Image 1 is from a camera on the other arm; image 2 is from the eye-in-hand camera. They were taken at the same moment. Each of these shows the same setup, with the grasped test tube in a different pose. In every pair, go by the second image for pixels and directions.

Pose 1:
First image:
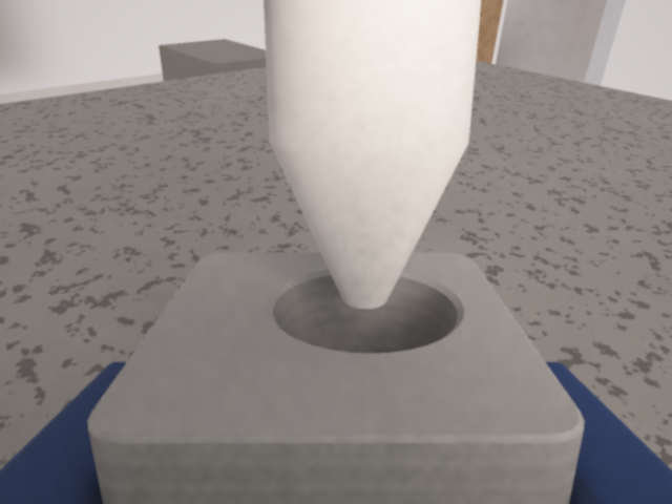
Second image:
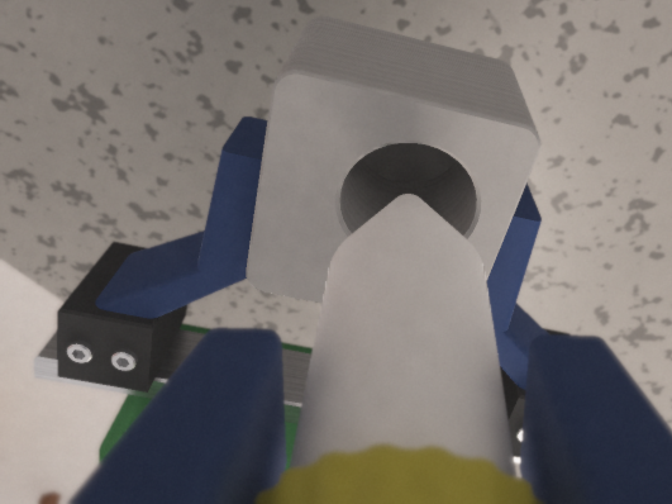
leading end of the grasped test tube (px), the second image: (408,207)
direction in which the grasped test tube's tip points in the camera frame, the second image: [0.02, -0.52, 0.85]

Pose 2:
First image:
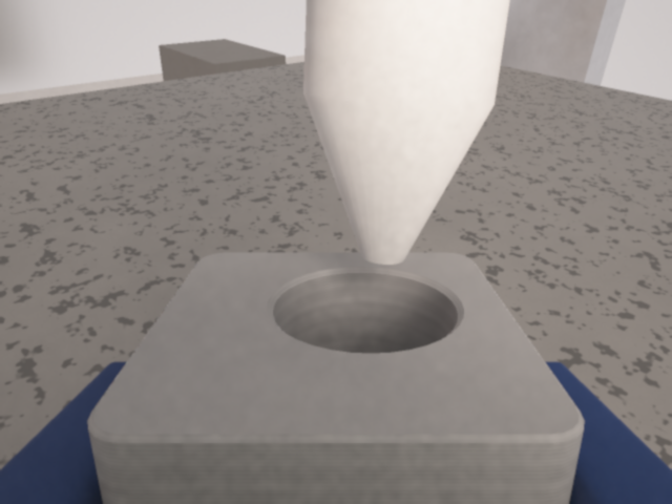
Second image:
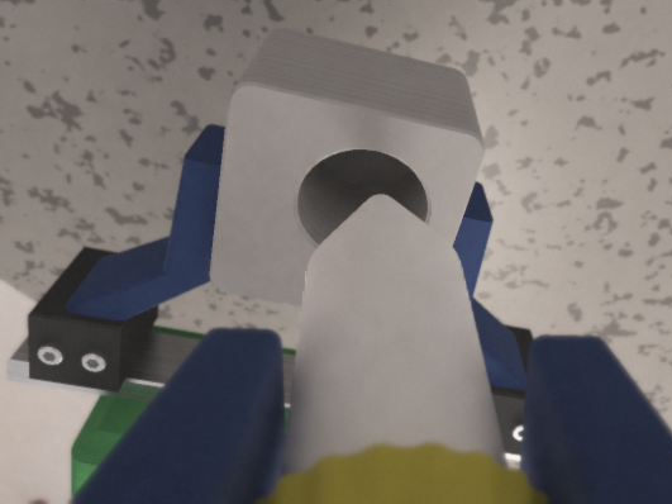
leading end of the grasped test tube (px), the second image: (380,208)
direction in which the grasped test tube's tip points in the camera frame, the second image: [-0.06, -0.52, 0.85]

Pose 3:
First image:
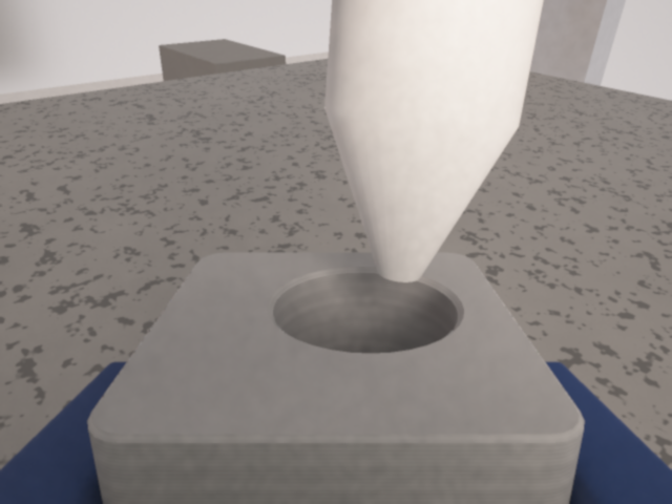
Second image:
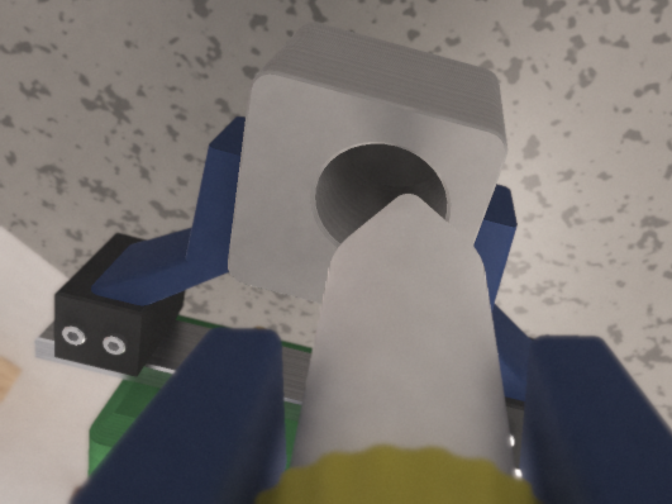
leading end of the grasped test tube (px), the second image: (408,207)
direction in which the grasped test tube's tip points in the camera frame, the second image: [0.02, -0.52, 0.85]
